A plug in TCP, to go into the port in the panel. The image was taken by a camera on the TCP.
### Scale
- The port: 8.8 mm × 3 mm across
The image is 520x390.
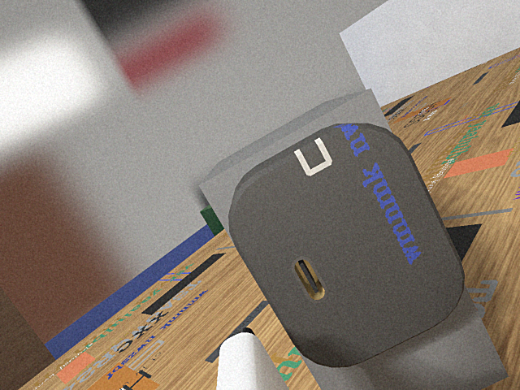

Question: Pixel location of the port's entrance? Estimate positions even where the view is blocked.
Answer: x=309, y=280
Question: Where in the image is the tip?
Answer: x=254, y=346
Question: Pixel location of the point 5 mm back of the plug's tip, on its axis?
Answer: x=255, y=364
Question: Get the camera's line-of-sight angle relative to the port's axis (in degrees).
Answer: 25.1 degrees
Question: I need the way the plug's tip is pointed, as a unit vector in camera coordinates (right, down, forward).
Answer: [-0.05, -0.19, 0.98]
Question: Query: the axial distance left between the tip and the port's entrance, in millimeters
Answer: 7.5 mm
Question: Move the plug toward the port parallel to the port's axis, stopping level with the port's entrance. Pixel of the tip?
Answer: x=253, y=323
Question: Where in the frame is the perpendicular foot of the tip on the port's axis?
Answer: x=316, y=298
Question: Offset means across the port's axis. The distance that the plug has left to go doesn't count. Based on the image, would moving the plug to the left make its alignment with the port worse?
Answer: Yes
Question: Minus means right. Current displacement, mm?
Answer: 11.8 mm
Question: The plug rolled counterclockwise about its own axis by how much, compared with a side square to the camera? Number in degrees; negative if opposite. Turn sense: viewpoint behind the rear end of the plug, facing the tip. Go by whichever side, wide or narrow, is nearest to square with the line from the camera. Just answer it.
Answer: 24.3
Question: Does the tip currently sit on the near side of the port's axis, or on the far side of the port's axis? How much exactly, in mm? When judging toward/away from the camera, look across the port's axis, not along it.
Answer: Far side, 7.0 mm
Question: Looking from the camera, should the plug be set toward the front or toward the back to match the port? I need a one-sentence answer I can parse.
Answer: It should be set toward the front.
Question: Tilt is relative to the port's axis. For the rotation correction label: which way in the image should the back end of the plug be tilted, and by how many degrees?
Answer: Left, 1.9°
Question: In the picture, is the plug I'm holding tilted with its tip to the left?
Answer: Yes
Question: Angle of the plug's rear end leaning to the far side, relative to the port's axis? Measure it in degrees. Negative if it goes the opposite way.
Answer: -0.1
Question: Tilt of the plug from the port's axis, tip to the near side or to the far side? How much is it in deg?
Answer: Far side, 0.1 degrees
